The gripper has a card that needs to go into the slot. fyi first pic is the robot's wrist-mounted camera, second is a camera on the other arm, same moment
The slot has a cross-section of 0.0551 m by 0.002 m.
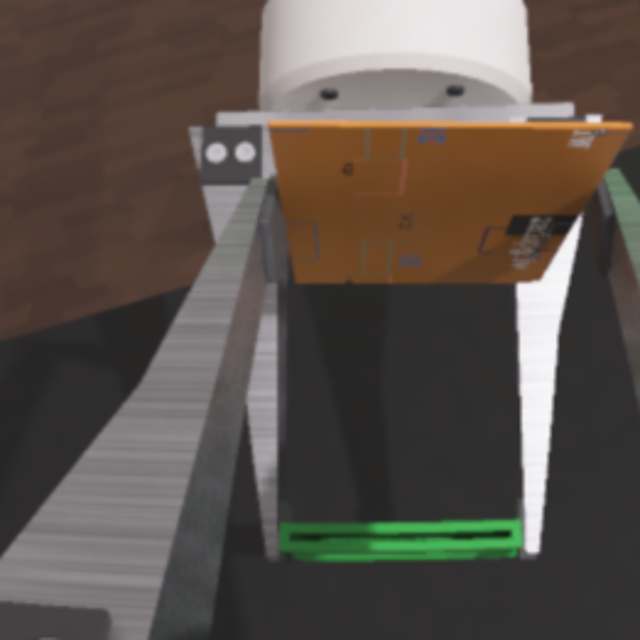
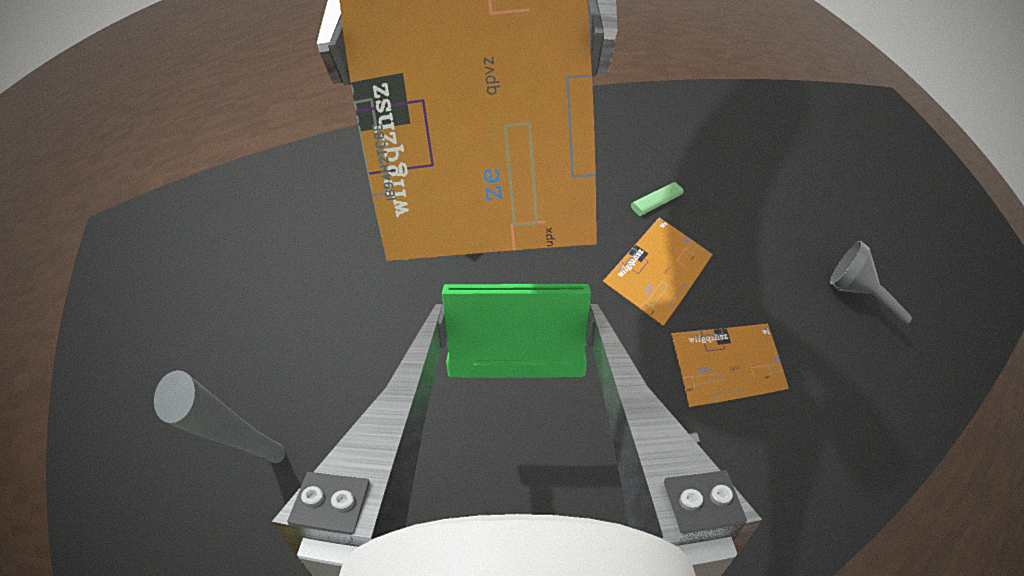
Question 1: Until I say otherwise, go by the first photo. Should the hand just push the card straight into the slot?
No. Tilt the card's back end 5 degrees left, pivoting on its leading end. Shift the card 5.7 mm left and 54.3 mm down in the image. Then guide it straight in.
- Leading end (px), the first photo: (418, 281)
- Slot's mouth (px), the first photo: (399, 536)
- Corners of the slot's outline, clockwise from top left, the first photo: (290, 533), (509, 530), (509, 537), (290, 541)
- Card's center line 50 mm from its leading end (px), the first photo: (435, 206)
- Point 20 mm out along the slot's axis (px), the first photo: (396, 533)
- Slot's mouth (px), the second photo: (516, 288)
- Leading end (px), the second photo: (489, 251)
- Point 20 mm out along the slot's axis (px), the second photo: (516, 243)
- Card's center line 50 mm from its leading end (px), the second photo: (465, 47)
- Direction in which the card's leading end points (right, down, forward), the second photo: [0.09, 0.86, 0.50]
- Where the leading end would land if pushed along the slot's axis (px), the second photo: (494, 379)
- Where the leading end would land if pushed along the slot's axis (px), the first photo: (422, 327)
